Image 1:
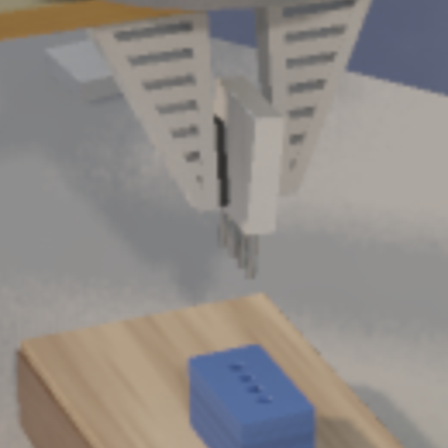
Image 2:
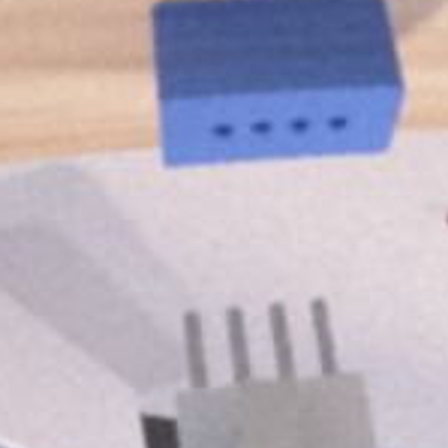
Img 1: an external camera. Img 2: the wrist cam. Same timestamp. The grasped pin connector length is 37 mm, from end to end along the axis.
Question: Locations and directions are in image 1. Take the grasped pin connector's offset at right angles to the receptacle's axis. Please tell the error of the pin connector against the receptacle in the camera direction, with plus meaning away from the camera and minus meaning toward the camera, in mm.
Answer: +5.9 mm

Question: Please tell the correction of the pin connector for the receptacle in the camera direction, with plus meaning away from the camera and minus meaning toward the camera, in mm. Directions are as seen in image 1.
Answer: -5.9 mm

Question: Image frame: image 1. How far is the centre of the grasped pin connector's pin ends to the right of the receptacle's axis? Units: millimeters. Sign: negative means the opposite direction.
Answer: -2.3

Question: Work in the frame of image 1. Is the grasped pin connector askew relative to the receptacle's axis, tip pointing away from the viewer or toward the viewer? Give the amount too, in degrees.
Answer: Toward, 1.0 degrees

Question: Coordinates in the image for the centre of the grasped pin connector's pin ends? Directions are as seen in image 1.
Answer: (236, 261)

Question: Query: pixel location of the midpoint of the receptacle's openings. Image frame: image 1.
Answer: (250, 383)

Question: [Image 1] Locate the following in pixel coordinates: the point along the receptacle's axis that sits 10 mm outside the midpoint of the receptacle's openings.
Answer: (249, 340)

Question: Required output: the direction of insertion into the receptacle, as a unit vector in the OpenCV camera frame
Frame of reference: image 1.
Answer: [-0.07, 0.88, 0.46]

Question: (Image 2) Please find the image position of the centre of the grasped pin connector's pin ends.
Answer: (254, 308)

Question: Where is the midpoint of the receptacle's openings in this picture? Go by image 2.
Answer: (280, 127)

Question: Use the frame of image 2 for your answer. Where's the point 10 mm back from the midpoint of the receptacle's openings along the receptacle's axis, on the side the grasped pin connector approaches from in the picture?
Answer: (290, 192)

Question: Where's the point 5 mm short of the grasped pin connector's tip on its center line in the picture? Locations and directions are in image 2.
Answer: (260, 345)

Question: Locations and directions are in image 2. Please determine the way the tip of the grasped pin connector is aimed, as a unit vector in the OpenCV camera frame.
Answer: [-0.14, -0.92, 0.37]

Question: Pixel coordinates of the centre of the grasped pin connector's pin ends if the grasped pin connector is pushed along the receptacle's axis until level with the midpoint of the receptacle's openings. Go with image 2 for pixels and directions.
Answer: (232, 131)

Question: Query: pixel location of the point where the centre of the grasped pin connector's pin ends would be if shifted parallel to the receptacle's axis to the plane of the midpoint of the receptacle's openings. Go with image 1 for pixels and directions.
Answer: (239, 369)
